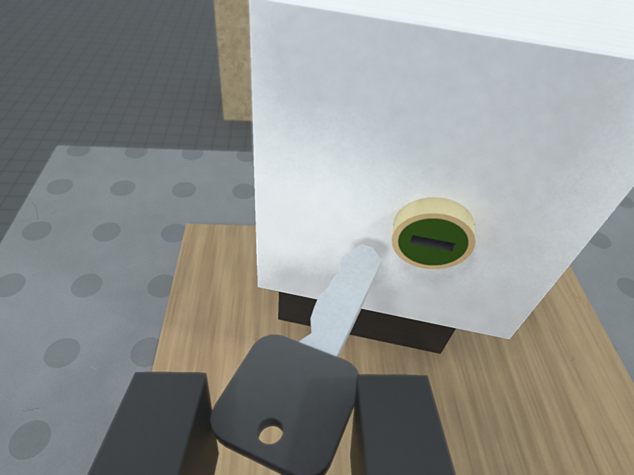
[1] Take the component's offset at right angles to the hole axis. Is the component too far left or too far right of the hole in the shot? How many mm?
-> Left, 14.0 mm
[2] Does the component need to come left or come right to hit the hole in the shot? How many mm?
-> Right, 14.0 mm
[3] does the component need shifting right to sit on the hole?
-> yes
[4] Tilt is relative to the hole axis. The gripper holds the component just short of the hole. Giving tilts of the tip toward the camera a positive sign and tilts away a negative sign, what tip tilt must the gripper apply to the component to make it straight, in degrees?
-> +4.4°
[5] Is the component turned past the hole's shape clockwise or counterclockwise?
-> counterclockwise
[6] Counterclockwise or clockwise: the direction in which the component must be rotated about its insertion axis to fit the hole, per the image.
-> clockwise
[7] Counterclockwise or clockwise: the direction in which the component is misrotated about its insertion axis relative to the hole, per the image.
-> counterclockwise
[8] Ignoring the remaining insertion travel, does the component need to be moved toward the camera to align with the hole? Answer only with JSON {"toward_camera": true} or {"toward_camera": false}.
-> {"toward_camera": true}
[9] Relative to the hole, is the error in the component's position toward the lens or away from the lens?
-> Away from the lens
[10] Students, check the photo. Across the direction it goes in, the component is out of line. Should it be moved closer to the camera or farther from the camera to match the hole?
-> Closer
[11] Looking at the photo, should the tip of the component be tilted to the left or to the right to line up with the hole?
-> To the left.
